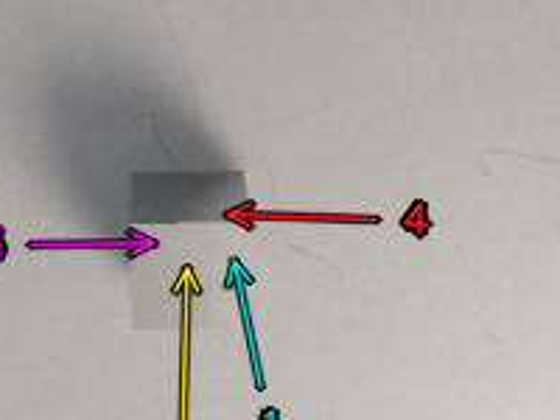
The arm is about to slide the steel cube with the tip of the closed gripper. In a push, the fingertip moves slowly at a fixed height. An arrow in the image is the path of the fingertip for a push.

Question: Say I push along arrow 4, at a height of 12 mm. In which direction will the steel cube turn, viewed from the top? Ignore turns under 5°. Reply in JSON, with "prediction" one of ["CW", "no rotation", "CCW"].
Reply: {"prediction": "CCW"}
